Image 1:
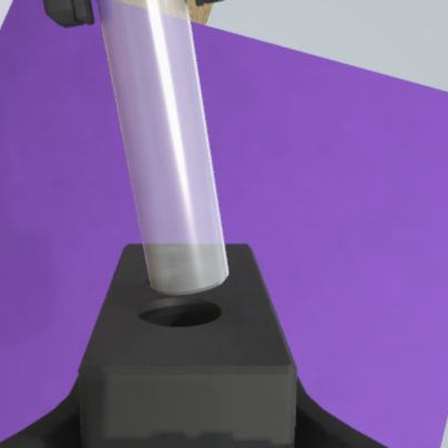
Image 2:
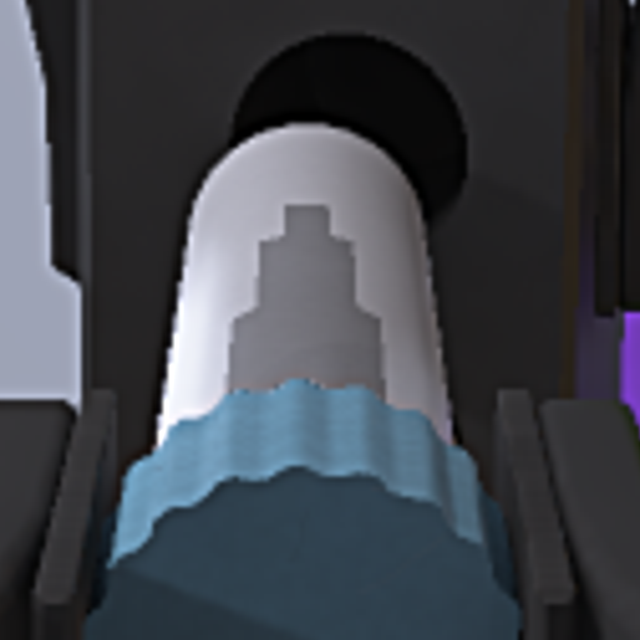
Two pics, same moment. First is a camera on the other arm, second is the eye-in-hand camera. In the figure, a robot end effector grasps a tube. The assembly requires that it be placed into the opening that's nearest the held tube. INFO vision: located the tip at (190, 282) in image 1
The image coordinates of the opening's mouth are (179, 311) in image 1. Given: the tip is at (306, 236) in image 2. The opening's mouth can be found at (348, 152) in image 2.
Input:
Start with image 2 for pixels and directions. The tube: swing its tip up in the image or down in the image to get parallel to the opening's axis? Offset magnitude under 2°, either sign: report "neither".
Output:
neither

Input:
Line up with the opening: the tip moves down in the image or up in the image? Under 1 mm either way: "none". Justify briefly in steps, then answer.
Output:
Tip at (306, 236), opening at (348, 152)
Gap along the axis ≈ 4.7 mm
Pushed straight in, it lands at (317, 220)
Its miss has a component of 69.3 px down in the image
Scale that way ≈ 13.17 px/mm
Offset = 69.3 / 13.17 = 5.3 mm
So: up

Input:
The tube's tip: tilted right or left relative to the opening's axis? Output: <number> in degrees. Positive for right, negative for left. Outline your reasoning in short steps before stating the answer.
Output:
Tip at (306, 236)
50 mm back along its center line: (305, 469)
If it were straight, that would be at (164, 460)
The difference has a component of 138.9 px right
At about 17.37 px/mm, that's 138.9 / 17.37 = 8.0 mm
Its rear end leans asin(8.0 / 50) = 9° that way, so its tip points left
So: -9
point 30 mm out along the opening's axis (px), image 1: (178, 168)
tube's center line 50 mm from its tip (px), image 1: (149, 41)
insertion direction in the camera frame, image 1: [0.00, 0.96, 0.28]
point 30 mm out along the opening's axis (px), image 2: (279, 257)
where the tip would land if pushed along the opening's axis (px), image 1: (190, 303)
